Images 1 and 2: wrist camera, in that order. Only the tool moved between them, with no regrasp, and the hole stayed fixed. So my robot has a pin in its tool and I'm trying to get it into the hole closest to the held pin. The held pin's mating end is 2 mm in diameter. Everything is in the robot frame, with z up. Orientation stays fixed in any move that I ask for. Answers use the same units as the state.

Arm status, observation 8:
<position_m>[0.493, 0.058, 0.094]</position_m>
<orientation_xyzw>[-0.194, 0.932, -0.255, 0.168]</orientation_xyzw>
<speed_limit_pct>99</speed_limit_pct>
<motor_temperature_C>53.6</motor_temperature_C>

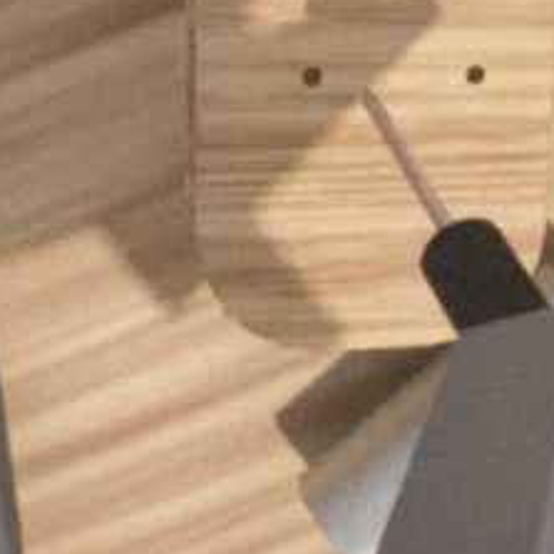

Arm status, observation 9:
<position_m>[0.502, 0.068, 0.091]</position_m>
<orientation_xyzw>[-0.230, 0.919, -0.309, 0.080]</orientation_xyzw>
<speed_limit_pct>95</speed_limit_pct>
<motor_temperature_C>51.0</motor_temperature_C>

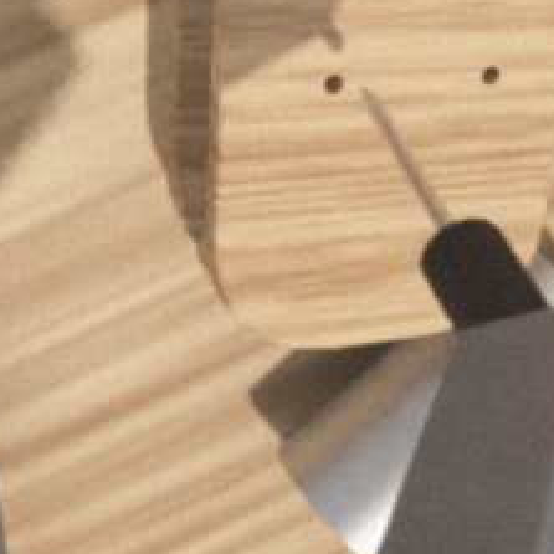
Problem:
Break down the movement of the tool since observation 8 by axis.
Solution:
[0.009, 0.010, -0.003]
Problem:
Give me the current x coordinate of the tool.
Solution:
0.502 m
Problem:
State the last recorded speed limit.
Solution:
95%
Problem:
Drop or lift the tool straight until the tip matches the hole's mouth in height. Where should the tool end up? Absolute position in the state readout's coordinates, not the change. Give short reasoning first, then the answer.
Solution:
Now at [0.502, 0.068, 0.091]
Move by [0.000, 0.000, -0.006]
x: 0.502 + 0.000 = 0.502
y: 0.068 + 0.000 = 0.068
z: 0.091 - 0.006 = 0.085
So: [0.502, 0.068, 0.085]
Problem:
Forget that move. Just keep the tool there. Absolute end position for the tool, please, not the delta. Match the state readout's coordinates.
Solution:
[0.502, 0.068, 0.091]
